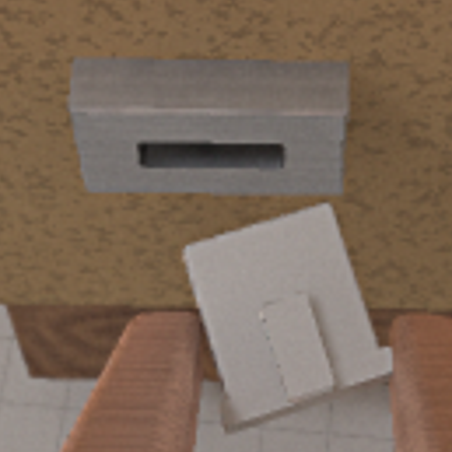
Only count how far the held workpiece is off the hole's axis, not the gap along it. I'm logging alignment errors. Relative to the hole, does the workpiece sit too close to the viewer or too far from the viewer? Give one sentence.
It sits too close to the viewer.
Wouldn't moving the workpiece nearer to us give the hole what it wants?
No
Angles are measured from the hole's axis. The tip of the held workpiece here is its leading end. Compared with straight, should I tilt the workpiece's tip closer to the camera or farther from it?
Farther from the camera.
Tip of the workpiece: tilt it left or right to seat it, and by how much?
Right by 19°
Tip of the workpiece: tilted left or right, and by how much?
Left by 19°
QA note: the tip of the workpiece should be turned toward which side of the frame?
Right
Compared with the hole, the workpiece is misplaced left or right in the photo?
Right
